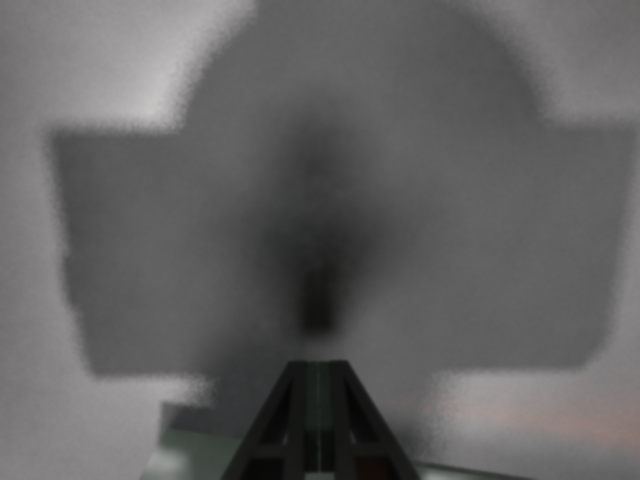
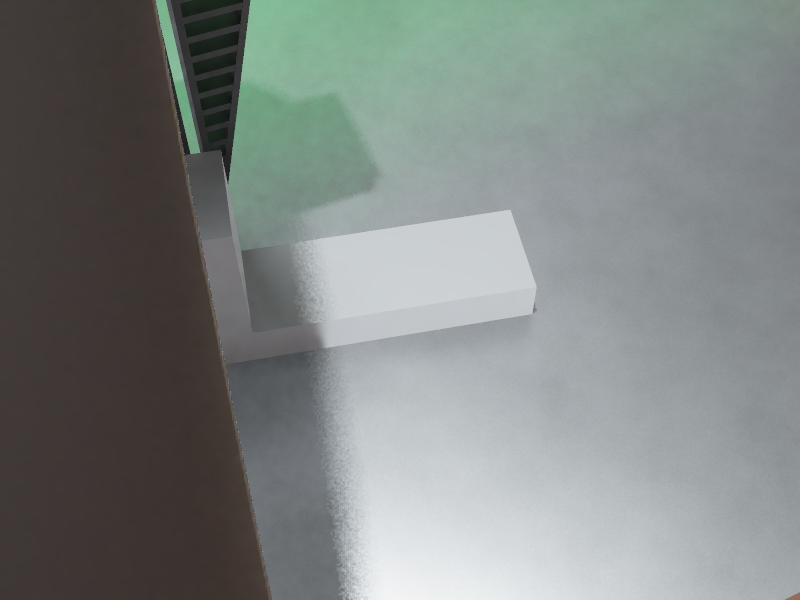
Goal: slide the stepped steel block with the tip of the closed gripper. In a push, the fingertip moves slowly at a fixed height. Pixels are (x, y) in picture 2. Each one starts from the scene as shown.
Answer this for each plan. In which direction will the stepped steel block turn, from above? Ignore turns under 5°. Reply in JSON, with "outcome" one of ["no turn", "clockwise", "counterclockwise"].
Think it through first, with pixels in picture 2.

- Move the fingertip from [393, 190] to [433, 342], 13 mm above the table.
Center of mass: [253, 274]
Looking along the push, its line passes 62 mm left of the center of mass.
Pushing on the left turns it clockwise.
Answer: {"outcome": "clockwise"}

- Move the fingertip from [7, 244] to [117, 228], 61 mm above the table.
Center of mass: [253, 274]
Looking along the push, its line passes 2 mm left of the center of mass.
That leaves almost no lever to turn it.
Answer: {"outcome": "no turn"}
